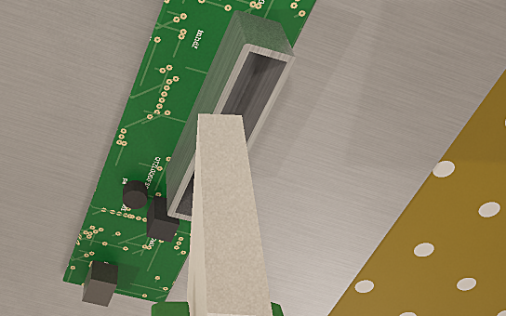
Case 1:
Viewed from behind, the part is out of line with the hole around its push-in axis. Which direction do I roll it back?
Clockwise
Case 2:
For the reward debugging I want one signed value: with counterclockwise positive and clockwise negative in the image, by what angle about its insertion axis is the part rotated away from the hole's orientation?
17°
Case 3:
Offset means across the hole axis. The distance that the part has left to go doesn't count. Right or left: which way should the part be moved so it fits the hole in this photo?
right
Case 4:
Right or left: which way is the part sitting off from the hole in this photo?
left
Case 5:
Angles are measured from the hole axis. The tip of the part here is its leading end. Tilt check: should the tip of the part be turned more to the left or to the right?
left
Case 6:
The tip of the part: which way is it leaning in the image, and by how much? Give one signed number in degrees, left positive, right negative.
-3°
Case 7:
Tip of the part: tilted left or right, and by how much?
Right by 3°
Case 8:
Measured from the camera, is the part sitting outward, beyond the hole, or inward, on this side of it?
Inward
